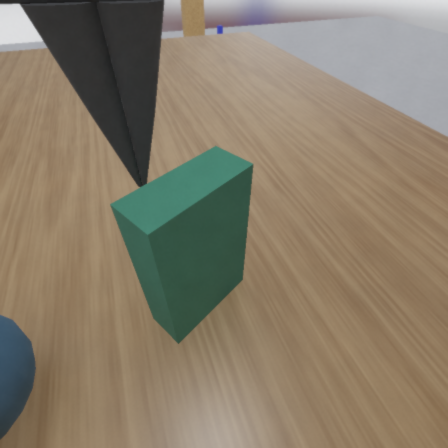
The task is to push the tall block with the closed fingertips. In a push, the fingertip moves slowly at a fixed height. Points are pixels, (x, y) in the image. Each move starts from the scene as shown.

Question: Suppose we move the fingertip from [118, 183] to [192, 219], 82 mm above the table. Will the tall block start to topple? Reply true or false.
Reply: true

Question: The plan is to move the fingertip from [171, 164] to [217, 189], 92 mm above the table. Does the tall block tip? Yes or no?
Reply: Yes
